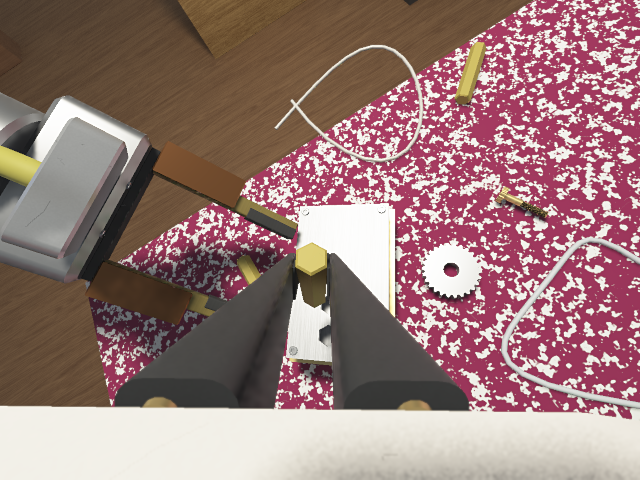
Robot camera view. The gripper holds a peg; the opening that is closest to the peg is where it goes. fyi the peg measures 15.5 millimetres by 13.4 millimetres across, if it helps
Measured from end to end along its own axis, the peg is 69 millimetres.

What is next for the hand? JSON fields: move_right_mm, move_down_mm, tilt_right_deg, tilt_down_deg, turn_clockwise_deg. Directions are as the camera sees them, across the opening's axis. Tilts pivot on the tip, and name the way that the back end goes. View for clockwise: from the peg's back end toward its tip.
{"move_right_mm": -0.1, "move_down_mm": 0.0, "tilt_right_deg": -13, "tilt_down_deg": 6, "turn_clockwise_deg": 4}
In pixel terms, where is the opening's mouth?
[329, 304]
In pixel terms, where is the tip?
[314, 296]
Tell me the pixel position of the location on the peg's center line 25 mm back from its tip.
[313, 285]
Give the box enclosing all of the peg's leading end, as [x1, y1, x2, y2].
[305, 286, 323, 306]
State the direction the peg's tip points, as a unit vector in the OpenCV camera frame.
[0.00, 0.41, 0.91]
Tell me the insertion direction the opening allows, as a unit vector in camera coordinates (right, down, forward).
[0.23, 0.30, 0.92]
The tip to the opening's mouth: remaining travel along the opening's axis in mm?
Hard to tell from nearly end-on: probably 41 to 66 mm. A side view would help.
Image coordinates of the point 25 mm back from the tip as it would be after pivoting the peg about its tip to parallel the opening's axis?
[303, 290]
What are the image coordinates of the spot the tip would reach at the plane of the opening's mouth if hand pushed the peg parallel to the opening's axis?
[329, 304]
